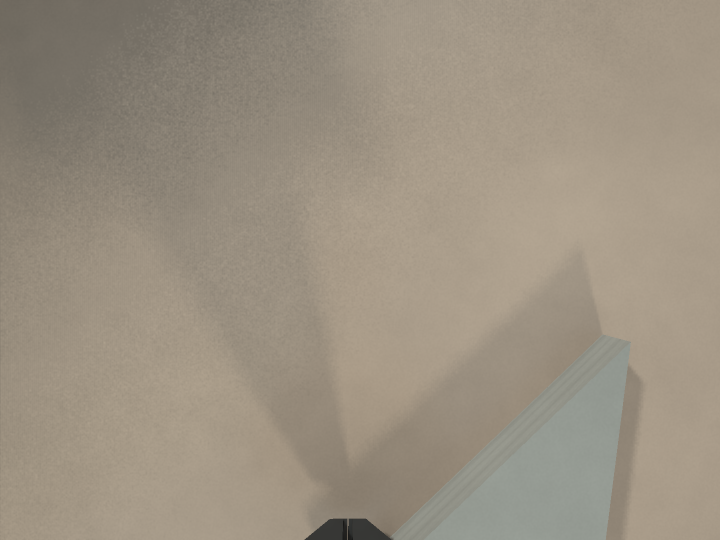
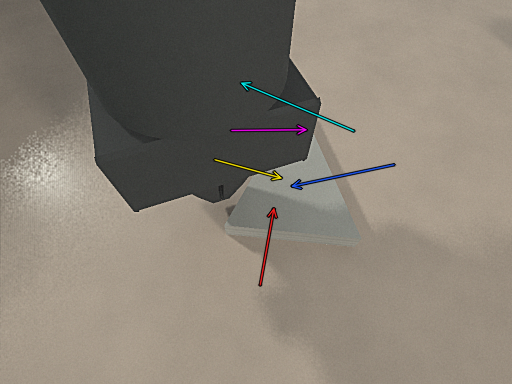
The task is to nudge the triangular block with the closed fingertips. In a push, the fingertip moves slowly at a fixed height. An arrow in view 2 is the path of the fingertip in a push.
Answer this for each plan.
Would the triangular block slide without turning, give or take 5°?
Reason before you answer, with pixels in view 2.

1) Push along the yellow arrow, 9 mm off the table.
Center of mass: [293, 184]
Path: [214, 159] to [280, 177]
Looking along the push, its line passes 1 mm left of the center of mass.
That leaves almost no lever to turn it.
Answer: Yes.
